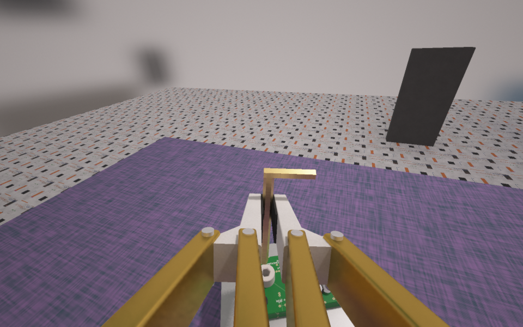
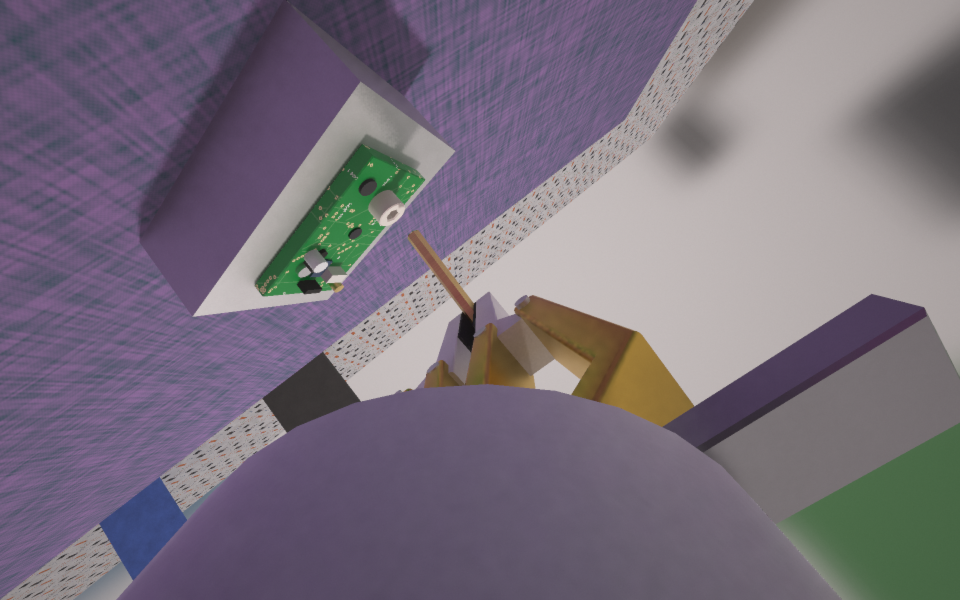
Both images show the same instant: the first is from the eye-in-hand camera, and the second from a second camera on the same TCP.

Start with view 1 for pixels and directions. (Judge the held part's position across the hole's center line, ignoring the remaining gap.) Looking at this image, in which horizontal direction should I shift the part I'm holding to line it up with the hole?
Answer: To the right.

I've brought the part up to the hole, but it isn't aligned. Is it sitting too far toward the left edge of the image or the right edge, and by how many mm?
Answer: The left edge, 0.9 mm

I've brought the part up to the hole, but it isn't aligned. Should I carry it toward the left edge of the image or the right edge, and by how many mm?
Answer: The right edge, 0.9 mm

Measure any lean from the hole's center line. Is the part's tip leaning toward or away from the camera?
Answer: It's leaning toward the camera.

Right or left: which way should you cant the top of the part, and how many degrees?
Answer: Left, 5 degrees

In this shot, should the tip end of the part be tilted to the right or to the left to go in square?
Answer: It should be tilted to the right.

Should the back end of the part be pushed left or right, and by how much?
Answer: Left, 5°
